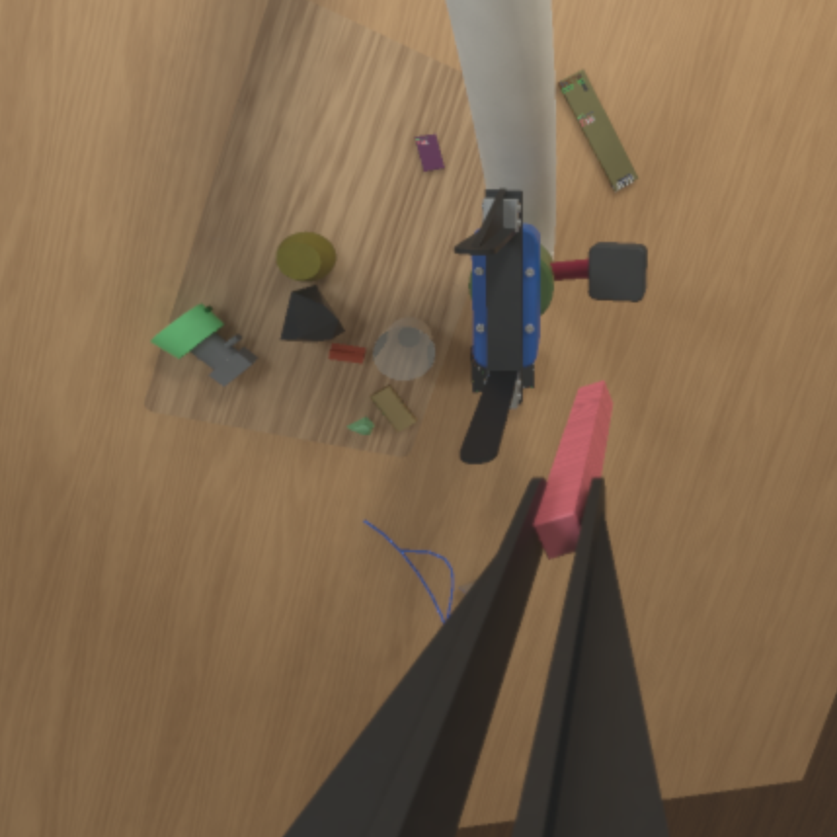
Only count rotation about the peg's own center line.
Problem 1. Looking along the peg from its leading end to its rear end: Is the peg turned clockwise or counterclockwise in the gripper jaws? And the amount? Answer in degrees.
Clockwise, 18°
